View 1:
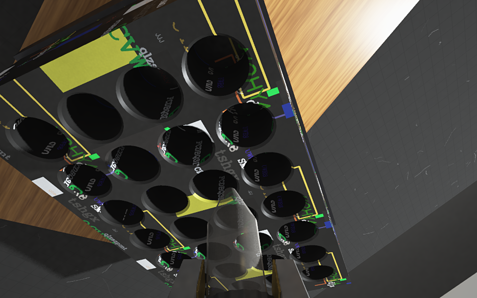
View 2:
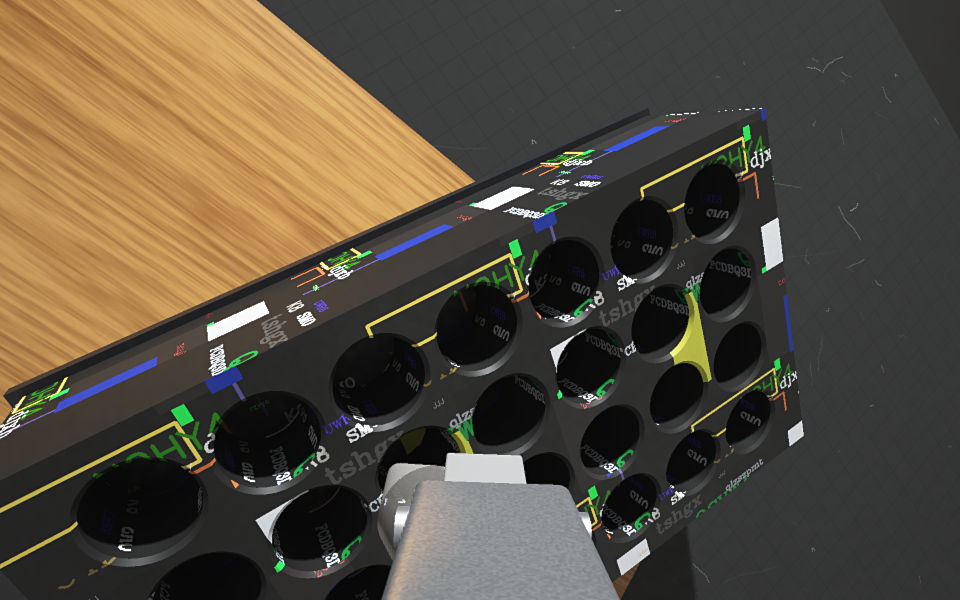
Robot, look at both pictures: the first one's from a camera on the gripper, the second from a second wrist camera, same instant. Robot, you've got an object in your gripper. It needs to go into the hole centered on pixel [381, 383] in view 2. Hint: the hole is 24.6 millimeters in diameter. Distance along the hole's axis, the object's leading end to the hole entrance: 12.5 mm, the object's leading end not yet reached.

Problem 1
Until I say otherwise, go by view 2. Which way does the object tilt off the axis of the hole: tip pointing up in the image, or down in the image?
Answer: Down
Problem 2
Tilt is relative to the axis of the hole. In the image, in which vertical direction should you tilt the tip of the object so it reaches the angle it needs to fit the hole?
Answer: Up
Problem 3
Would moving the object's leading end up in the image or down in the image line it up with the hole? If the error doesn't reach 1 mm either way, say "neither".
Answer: Up
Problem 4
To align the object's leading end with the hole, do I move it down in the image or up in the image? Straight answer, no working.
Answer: Up
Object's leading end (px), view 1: (229, 191)
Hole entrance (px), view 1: (267, 171)
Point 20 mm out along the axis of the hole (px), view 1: (271, 203)
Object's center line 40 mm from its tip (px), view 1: (235, 274)
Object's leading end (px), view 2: (397, 473)
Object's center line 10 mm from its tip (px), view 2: (411, 492)
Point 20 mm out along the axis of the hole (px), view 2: (407, 414)
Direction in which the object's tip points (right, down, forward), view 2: [-0.44, -0.17, 0.88]
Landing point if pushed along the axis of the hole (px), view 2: (383, 450)
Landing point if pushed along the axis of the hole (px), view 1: (230, 172)
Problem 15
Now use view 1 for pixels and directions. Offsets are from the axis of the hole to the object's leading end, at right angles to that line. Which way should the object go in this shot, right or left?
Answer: It should go right.
